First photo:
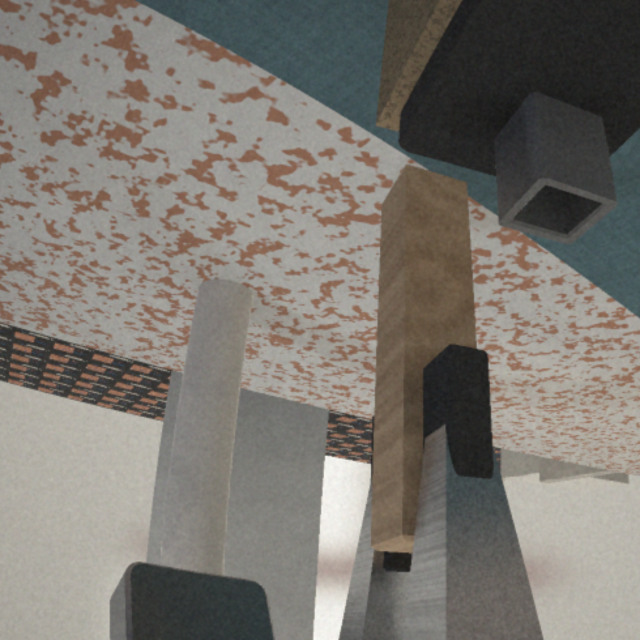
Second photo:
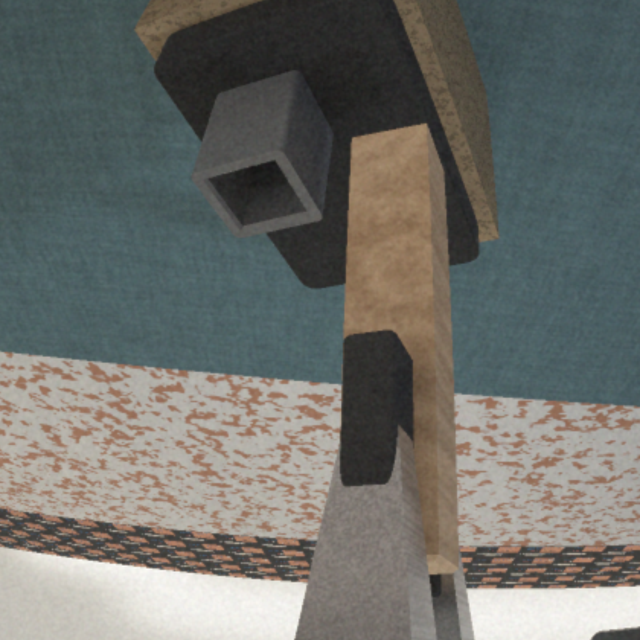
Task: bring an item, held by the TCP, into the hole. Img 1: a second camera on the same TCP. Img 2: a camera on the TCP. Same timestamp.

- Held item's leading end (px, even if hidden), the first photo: [423, 190]
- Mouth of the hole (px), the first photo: [557, 213]
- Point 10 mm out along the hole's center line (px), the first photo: [560, 250]
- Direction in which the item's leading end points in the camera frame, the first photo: [0.01, -0.89, 0.45]
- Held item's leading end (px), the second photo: [399, 152]
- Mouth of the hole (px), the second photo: [257, 197]
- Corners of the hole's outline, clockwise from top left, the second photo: [207, 180], [274, 162], [306, 213], [242, 228]
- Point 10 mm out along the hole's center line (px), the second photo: [249, 233]
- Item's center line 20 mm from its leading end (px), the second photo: [399, 238]
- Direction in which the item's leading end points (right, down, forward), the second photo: [0.01, -0.89, 0.45]
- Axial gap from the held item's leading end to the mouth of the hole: 0.9 mm
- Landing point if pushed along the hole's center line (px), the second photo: [399, 149]
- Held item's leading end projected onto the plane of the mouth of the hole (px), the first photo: [423, 187]

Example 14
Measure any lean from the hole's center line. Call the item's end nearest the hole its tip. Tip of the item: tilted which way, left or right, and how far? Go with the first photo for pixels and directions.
3° to the left

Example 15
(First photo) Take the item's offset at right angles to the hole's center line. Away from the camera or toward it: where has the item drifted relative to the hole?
Toward it

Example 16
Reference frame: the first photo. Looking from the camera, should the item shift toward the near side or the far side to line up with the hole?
Far side

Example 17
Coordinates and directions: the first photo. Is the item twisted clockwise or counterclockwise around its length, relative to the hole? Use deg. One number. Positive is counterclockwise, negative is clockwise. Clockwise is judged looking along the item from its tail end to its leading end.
-3

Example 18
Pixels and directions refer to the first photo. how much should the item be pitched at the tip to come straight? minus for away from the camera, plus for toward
+5°
